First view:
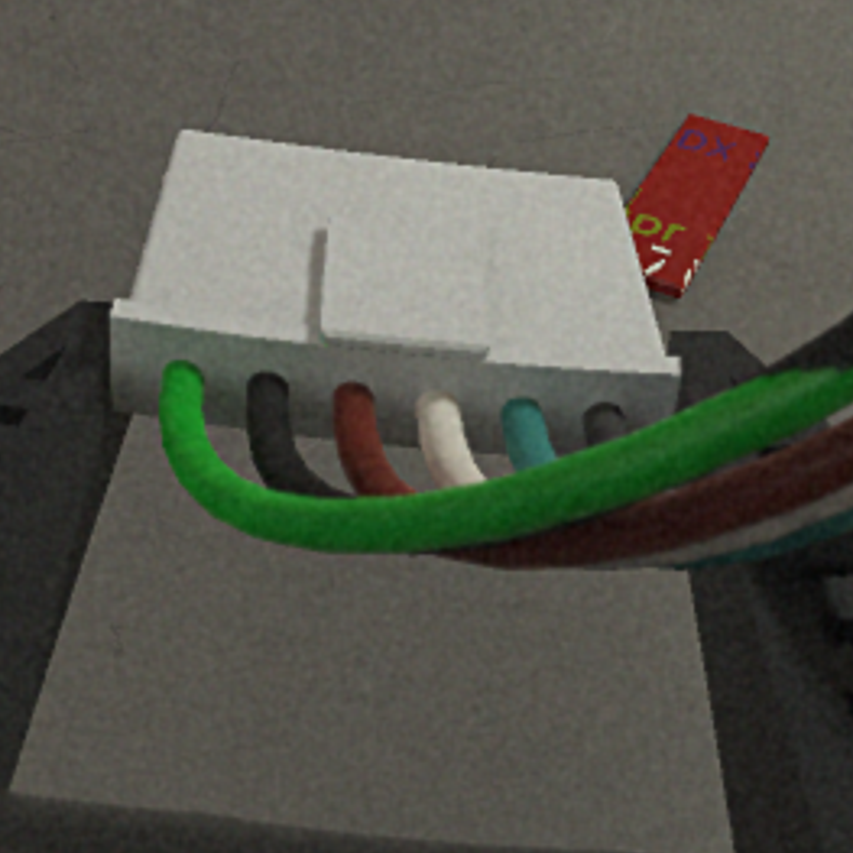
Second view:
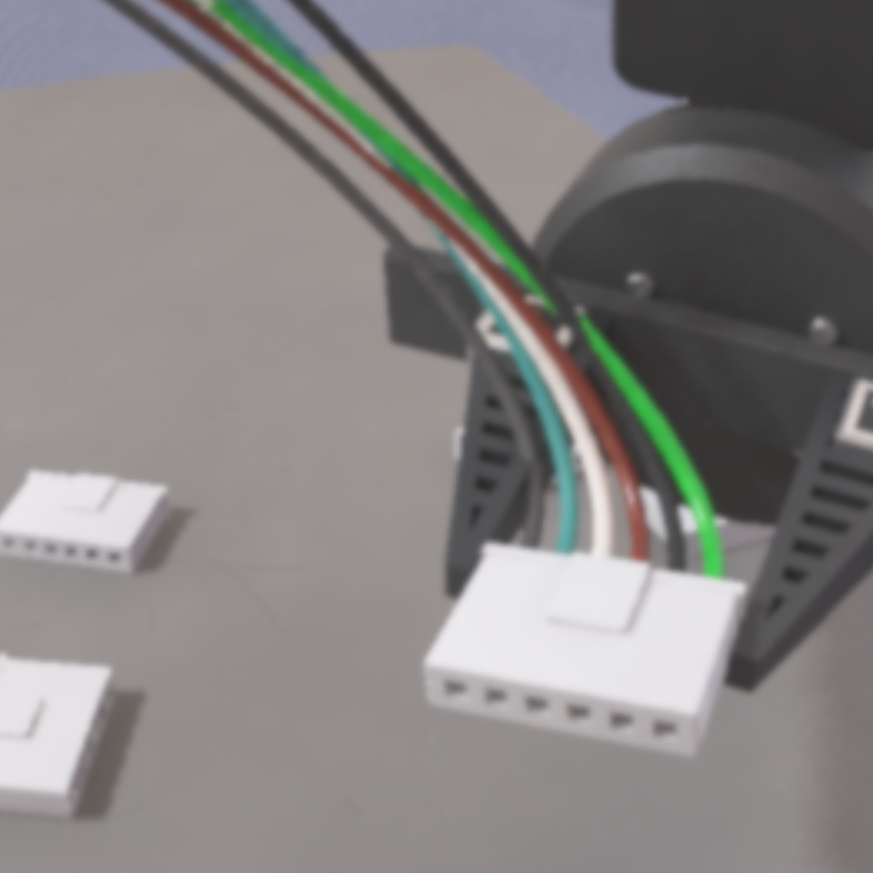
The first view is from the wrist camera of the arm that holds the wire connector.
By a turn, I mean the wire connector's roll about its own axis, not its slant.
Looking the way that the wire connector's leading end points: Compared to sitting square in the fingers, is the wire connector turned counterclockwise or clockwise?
clockwise

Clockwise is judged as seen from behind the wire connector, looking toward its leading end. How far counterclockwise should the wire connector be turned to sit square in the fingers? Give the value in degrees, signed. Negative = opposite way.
7

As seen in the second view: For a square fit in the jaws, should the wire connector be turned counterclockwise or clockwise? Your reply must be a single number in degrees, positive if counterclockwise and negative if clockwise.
-7

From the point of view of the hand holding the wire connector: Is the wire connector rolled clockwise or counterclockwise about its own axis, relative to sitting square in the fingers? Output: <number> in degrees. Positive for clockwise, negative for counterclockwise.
7
